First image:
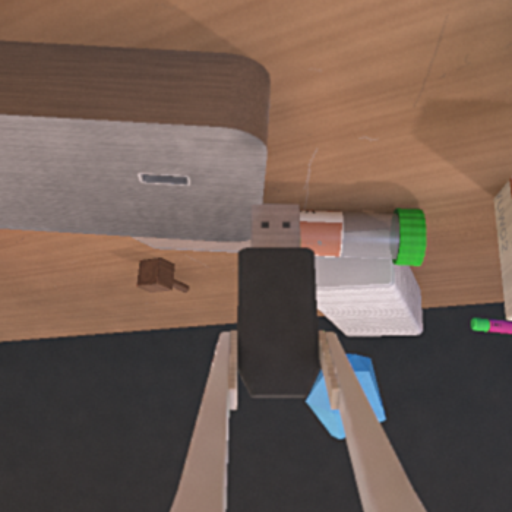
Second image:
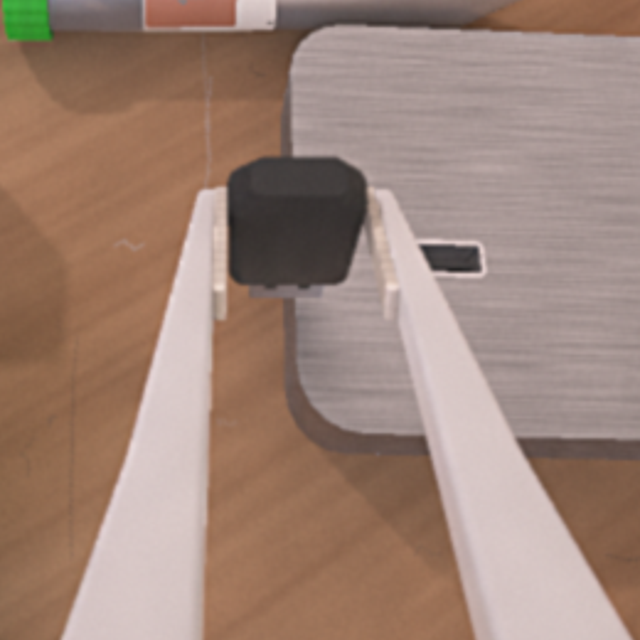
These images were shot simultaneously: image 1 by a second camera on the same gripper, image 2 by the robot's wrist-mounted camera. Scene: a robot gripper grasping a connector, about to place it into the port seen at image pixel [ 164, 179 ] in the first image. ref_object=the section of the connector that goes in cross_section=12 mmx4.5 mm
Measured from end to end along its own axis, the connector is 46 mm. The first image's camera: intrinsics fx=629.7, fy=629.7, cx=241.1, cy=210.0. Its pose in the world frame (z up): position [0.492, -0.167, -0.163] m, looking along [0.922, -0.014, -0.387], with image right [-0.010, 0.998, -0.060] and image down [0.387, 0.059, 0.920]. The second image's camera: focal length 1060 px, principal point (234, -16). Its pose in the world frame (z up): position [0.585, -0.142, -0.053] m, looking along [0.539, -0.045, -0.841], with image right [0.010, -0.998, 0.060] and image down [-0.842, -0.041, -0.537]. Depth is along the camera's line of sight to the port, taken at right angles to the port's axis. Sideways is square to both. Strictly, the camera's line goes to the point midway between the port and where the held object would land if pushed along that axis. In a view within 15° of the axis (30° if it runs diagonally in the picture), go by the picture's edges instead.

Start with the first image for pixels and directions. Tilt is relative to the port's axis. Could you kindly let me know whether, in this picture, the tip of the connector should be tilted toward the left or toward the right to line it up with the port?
The tip should be tilted toward the right.
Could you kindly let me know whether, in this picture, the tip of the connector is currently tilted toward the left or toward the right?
The tip is tilted toward the left.
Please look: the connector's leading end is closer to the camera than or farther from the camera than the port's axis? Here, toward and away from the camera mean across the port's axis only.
Closer
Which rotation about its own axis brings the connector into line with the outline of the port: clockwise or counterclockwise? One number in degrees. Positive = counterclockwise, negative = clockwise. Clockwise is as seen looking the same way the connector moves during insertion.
-1
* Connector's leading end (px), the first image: (274, 207)
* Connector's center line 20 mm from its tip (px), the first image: (276, 283)
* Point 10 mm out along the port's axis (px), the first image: (160, 213)
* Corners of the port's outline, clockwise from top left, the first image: (139, 173), (187, 176), (188, 184), (142, 182)
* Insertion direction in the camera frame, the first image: [0.06, -0.92, 0.39]
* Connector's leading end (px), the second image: (285, 284)
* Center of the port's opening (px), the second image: (445, 258)
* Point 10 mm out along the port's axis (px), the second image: (459, 239)
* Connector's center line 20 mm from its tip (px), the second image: (290, 243)
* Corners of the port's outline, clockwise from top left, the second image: (409, 242), (479, 245), (482, 273), (411, 271)
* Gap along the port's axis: 9.9 mm
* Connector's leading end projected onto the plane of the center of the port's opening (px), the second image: (279, 301)
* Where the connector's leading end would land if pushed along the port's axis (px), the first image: (276, 171)
